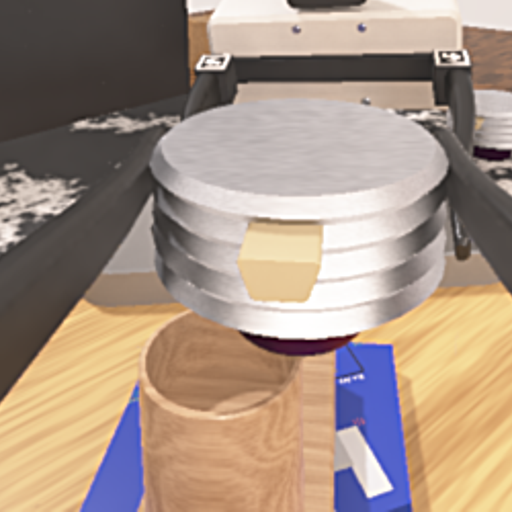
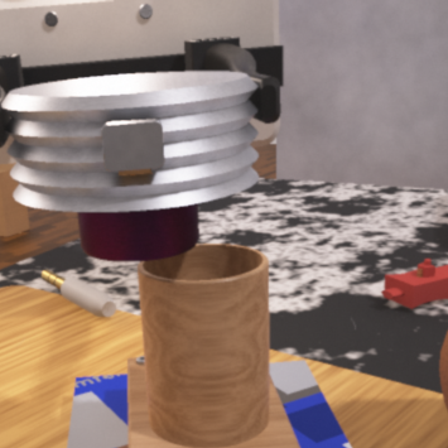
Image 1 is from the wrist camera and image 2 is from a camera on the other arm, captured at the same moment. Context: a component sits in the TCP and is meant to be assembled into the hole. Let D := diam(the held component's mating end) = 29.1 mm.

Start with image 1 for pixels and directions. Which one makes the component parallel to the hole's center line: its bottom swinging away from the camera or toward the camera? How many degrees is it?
0.0°
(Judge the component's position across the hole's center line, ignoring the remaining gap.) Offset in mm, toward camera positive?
-3.0 mm
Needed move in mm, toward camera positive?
3.0 mm
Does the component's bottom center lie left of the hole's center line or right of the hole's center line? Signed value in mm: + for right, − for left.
16.1
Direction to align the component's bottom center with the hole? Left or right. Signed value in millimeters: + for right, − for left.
-16.1
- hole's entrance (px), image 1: (221, 352)
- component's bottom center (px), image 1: (298, 310)
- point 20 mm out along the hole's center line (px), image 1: (218, 261)
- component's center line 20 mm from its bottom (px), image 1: (297, 220)
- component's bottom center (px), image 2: (140, 245)
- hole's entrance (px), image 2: (202, 261)
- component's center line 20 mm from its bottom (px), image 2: (134, 162)
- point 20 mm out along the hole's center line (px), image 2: (199, 182)
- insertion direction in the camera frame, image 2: [0.07, 0.91, 0.41]
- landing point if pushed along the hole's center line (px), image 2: (142, 272)
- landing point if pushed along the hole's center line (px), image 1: (298, 339)
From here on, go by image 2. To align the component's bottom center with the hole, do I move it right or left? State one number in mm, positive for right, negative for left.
15.3
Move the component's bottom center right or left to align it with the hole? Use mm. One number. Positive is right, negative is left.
15.3
